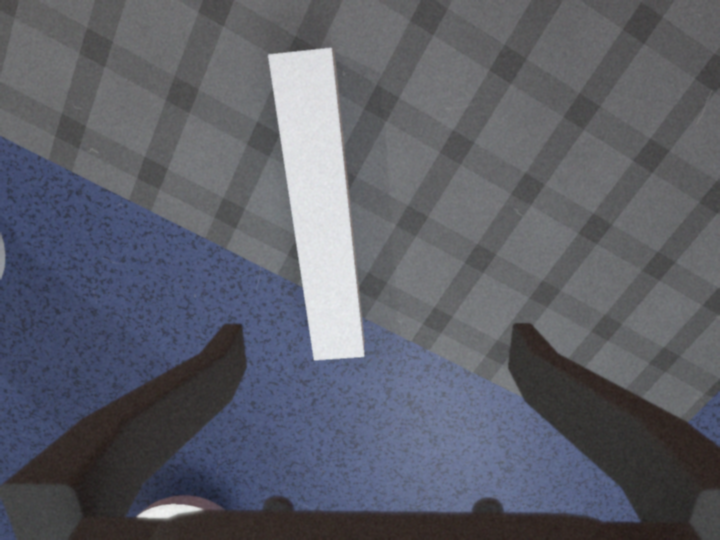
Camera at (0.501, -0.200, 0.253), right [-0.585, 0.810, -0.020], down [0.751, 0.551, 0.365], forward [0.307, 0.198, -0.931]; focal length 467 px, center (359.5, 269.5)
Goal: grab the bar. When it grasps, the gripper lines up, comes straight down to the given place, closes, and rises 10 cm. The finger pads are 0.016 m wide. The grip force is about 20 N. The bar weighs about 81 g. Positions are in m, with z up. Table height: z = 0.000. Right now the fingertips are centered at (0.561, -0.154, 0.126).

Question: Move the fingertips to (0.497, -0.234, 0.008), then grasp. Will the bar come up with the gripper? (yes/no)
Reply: no

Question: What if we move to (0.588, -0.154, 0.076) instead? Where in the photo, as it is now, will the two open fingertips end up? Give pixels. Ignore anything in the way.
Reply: (241, 331) and (434, 331)

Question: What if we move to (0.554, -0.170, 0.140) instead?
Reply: (192, 325) and (495, 325)

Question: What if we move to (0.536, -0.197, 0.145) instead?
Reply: (122, 222) and (466, 220)

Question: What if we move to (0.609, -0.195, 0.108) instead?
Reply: (92, 355) and (320, 356)
